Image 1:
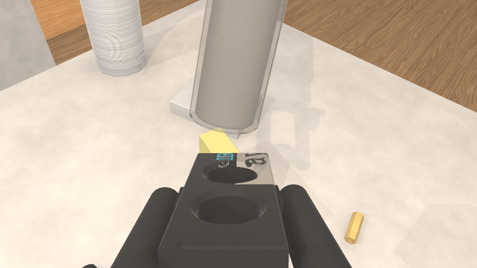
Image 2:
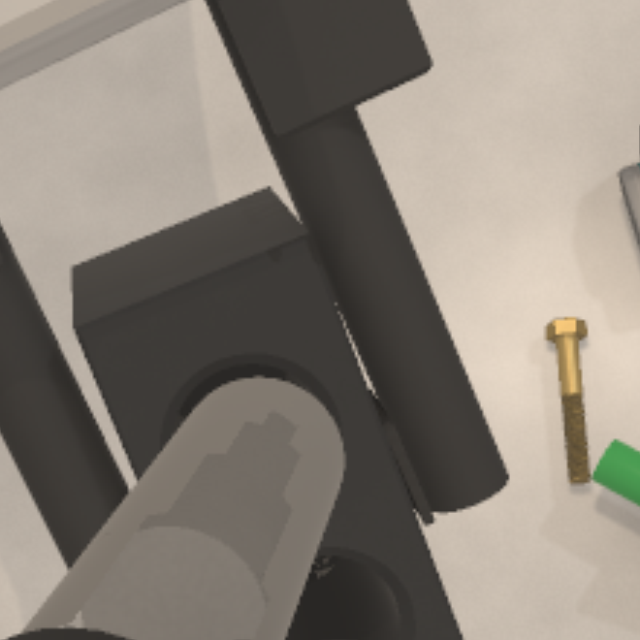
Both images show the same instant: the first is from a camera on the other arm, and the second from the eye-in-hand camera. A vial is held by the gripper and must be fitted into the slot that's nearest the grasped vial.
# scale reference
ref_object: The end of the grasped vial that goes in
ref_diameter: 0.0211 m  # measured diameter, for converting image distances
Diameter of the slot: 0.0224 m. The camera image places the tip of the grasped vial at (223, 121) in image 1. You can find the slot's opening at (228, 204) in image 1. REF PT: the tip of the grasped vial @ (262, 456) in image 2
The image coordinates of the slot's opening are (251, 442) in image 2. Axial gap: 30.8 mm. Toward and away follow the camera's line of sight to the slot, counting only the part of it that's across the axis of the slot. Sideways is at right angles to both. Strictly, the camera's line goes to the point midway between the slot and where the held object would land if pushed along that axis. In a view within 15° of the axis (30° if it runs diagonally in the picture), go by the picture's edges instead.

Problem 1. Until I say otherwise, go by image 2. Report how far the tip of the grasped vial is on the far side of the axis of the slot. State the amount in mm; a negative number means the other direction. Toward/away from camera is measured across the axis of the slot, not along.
-6.7

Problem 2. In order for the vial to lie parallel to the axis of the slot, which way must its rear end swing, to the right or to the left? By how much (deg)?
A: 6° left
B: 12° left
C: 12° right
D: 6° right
C

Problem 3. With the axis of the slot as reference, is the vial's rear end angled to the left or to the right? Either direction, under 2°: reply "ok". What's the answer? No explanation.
left

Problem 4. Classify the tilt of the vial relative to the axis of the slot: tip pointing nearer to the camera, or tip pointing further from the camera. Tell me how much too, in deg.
6° further

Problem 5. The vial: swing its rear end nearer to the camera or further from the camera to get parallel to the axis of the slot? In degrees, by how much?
6° further

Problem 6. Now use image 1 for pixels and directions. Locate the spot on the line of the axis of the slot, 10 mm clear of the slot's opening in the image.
(228, 177)

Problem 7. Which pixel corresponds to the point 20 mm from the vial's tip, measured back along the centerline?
(236, 55)

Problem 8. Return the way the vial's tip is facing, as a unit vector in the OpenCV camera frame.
[-0.20, 0.91, 0.36]

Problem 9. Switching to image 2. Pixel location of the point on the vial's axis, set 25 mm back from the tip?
(232, 509)

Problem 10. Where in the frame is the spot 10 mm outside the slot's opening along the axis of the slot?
(258, 461)

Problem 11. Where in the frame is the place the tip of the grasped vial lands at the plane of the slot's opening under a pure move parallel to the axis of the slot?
(239, 399)

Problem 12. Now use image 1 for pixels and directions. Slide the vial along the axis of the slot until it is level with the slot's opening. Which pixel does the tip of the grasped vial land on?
(225, 214)

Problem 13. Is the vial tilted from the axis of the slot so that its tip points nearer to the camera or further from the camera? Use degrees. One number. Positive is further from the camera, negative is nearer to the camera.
7

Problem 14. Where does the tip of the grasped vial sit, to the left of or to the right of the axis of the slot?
left

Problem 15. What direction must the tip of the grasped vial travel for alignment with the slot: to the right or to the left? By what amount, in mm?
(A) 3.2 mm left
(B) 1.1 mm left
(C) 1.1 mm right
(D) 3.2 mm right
C
